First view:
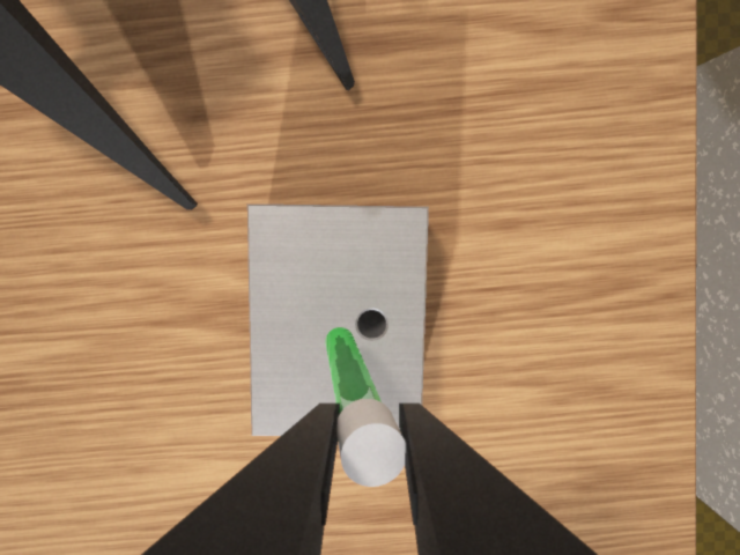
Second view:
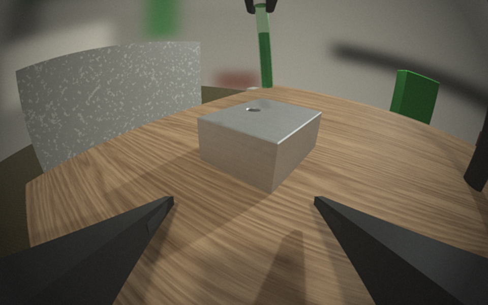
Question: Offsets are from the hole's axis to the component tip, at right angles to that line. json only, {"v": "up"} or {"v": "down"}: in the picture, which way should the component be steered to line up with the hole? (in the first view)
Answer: {"v": "up"}

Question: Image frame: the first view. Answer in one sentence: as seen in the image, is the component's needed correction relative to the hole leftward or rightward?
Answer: Its needed correction is rightward.

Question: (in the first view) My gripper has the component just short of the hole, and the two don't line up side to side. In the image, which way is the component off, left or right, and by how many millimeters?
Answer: Left, 12.5 mm

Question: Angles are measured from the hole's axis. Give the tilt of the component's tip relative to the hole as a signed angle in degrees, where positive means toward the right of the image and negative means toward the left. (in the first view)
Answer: -8°
